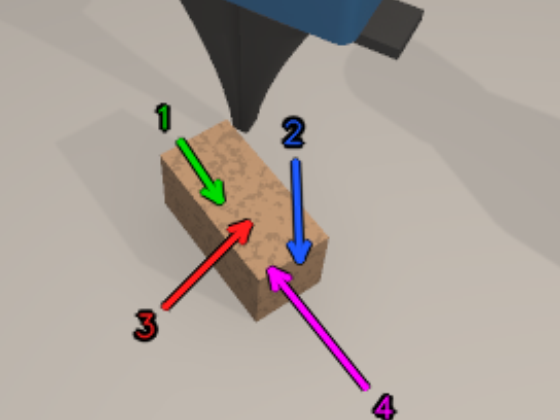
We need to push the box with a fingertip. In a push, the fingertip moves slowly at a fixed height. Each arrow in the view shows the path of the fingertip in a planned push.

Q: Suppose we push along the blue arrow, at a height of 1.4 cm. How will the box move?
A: It slides, and turns clockwise by about 20° (seen from above).
